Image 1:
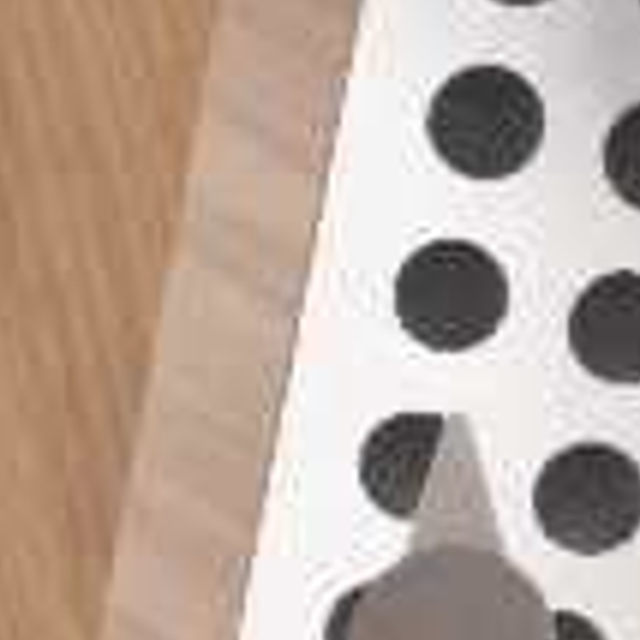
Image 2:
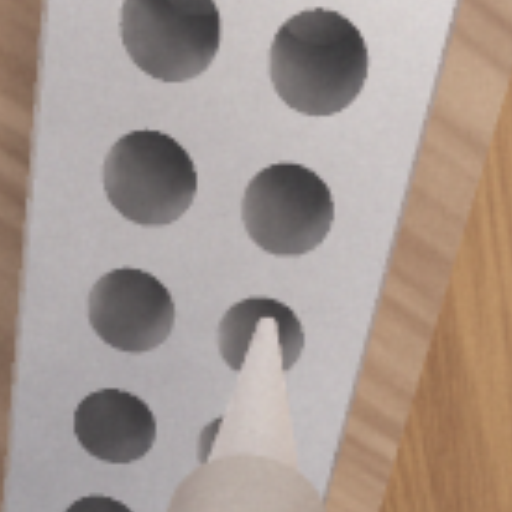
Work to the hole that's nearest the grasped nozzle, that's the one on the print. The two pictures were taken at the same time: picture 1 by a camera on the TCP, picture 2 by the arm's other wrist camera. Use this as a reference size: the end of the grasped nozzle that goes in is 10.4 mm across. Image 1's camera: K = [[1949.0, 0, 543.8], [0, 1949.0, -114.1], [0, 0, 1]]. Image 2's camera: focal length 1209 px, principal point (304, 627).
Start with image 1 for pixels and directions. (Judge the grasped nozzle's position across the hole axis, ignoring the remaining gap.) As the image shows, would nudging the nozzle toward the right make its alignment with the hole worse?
Yes
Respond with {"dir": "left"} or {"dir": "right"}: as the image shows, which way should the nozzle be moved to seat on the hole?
{"dir": "left"}
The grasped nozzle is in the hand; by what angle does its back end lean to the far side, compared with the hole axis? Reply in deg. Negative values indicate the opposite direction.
0
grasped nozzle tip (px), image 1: (458, 419)
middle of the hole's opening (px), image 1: (450, 295)
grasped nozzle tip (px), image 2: (267, 325)
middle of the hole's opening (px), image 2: (287, 210)
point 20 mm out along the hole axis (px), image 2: (283, 263)
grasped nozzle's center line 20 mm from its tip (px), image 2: (259, 404)
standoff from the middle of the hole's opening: 39.1 mm
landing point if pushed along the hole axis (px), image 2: (278, 211)
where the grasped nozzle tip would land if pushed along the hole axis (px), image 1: (462, 294)
